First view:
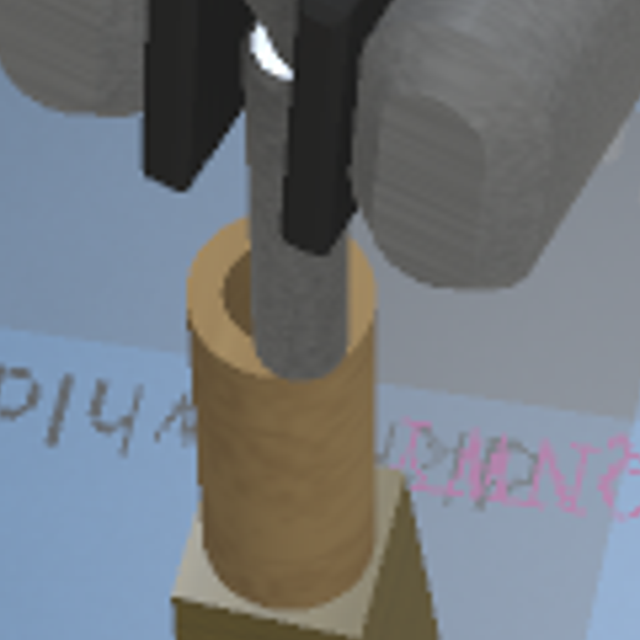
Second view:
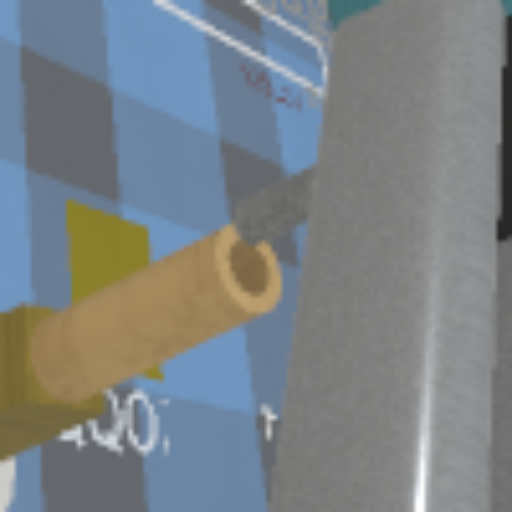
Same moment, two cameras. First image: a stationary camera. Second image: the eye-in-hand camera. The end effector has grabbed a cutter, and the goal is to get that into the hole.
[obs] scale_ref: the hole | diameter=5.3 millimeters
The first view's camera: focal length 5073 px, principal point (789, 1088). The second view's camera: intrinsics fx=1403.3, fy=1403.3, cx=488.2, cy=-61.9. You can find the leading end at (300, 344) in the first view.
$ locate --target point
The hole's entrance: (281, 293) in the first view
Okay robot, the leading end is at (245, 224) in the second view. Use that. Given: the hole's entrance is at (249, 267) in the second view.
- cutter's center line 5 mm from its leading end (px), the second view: (287, 204)
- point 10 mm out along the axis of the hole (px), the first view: (277, 178)

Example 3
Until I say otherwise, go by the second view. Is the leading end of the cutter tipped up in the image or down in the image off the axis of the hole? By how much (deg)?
up, 1 degree

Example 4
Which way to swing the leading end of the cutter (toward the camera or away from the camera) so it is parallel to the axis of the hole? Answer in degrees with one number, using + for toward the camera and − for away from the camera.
1
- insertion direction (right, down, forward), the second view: [-0.81, 0.46, 0.37]

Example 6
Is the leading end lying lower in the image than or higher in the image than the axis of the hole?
higher

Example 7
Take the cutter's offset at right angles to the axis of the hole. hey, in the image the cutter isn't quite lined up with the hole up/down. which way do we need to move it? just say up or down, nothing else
down
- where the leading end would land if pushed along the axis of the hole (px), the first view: (301, 361)
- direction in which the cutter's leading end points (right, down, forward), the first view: [-0.08, 0.37, 0.92]
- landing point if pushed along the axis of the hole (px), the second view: (232, 231)
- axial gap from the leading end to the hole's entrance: 1.5 mm

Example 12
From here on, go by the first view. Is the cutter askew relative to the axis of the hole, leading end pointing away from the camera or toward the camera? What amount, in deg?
toward, 1 degree
